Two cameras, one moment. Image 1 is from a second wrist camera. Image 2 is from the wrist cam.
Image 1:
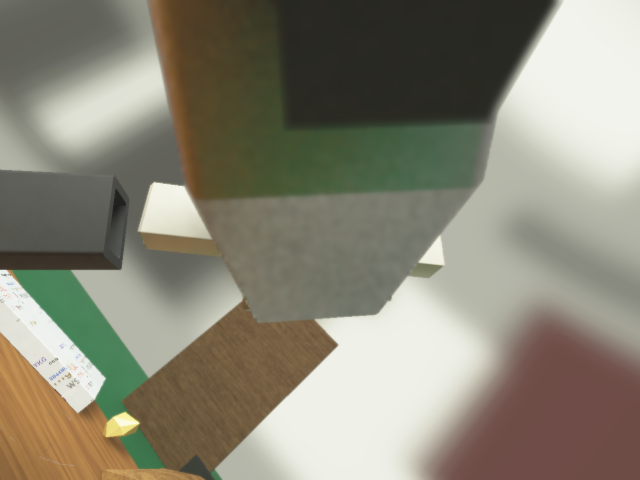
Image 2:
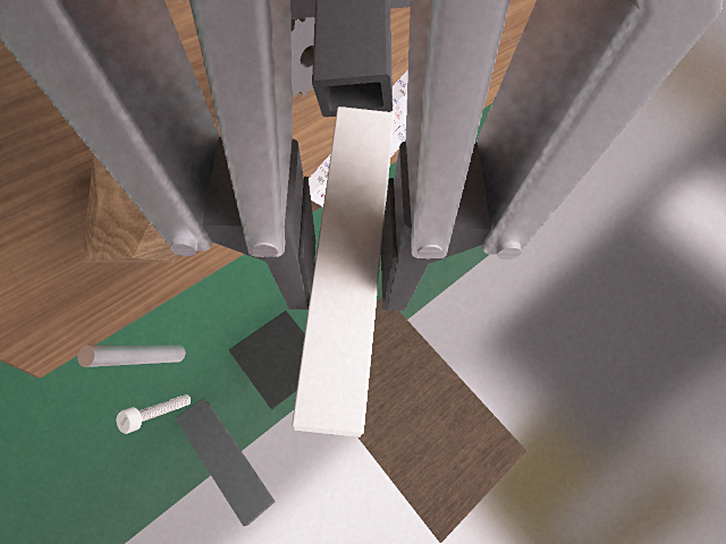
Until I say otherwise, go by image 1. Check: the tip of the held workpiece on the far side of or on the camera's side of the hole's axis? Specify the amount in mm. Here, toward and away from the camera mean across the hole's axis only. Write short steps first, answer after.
Image 1: tip at (147, 215), hole at (117, 224)
Image 2: tip at (365, 118), hole at (354, 97)
Let g be the gap along the axis, d the offset away from image 1's camera, and s the offset downward in image 1
s ≈ -2.7 mm
In image 1 it looks 7.4 mm out along the axis: 0.96 g + 0.27 d = 7.4
In image 2 it looks 3.4 mm across the axis (right is positive): 0.49 d - 0.87 s = 3.4
Solving: g = 7.1 mm, d = 2.1 mm
So: 2.1 mm to the far side
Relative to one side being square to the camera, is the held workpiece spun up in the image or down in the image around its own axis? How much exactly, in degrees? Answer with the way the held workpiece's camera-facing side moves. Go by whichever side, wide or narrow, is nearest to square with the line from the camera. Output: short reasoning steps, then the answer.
Across its tip, its midline runs from (140, 238) to (153, 193)
Square to the camera, that would run from (144, 241) to (150, 189)
So it's rolled about 29° up in the image
So: 29 degrees up
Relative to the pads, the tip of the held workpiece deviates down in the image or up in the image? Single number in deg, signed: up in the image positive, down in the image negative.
6
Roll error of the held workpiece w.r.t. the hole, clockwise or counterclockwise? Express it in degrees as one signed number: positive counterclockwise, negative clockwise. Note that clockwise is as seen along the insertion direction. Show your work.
Across its tip, its midline runs from (140, 238) to (153, 193)
Matched to the hole, that would run from (141, 240) to (152, 191)
So it's rolled about 9° clockwise
So: -9
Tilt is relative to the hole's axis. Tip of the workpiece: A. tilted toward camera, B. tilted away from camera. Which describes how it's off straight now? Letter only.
B
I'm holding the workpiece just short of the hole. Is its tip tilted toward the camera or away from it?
Away from the camera.
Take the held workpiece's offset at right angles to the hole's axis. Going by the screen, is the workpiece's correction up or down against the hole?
The correction is down on the screen.
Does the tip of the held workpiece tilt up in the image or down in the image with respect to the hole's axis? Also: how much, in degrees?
5 degrees up
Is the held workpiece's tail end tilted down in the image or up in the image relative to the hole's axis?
down
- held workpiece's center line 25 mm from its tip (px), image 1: (236, 226)
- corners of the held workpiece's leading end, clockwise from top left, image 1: (150, 184), (155, 201), (143, 245), (137, 231)
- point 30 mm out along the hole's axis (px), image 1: (229, 227)
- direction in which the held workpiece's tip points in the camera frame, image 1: [-0.98, -0.11, -0.17]
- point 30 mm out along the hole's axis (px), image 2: (353, 186)
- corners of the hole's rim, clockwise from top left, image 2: (322, 86), (380, 81), (383, 106), (329, 111)
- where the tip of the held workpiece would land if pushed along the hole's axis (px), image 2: (365, 99)
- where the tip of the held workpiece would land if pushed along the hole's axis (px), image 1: (120, 214)
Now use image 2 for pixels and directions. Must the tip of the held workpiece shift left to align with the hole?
yes
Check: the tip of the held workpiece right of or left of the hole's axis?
right
